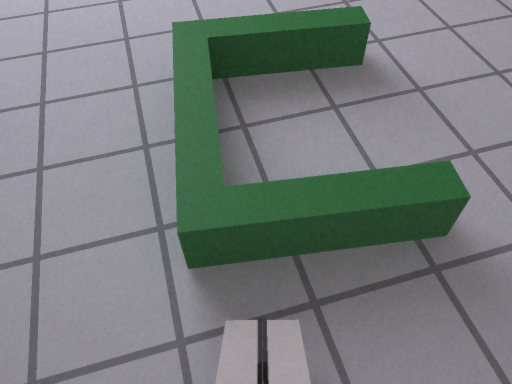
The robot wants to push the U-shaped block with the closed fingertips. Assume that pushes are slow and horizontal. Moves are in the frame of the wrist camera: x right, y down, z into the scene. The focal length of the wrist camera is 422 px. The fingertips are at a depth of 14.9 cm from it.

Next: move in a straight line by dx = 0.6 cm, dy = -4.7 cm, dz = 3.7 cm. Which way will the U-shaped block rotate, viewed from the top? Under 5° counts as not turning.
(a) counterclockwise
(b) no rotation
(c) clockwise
b
